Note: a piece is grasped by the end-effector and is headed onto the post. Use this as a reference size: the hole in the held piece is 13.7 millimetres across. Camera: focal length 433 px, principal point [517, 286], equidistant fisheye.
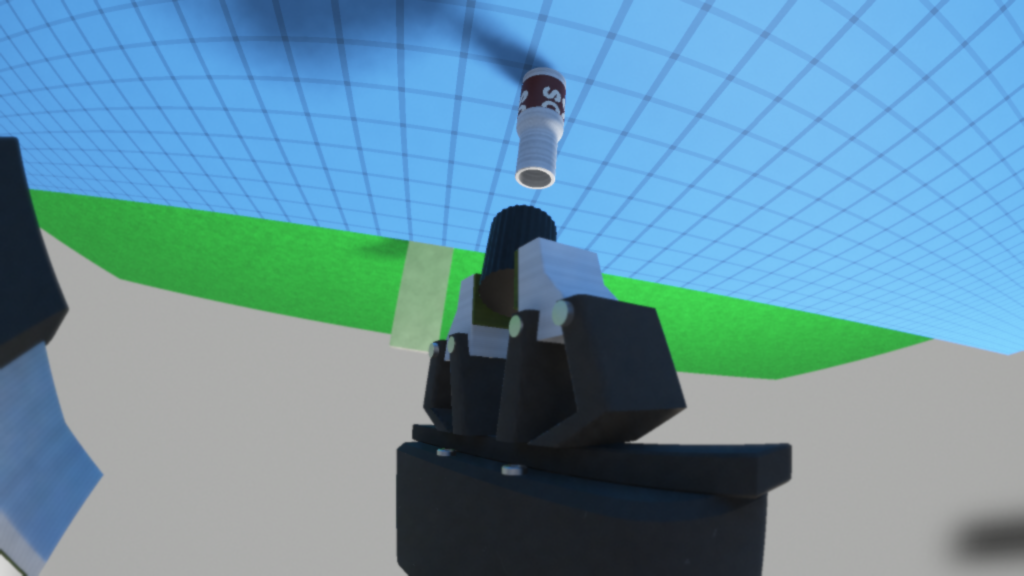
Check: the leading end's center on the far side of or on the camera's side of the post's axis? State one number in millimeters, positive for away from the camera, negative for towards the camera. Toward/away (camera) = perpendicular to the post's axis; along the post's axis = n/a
0
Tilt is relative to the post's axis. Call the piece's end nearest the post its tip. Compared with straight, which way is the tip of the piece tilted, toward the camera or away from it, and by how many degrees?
Away from the camera, 22°
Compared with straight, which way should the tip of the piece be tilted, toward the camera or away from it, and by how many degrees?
Toward the camera, 22°
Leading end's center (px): [523, 230]
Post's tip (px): [534, 178]
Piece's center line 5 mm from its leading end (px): [522, 242]
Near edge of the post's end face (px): [536, 167]
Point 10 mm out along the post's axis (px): [532, 206]
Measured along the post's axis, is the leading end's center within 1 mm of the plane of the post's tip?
No
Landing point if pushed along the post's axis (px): [529, 178]
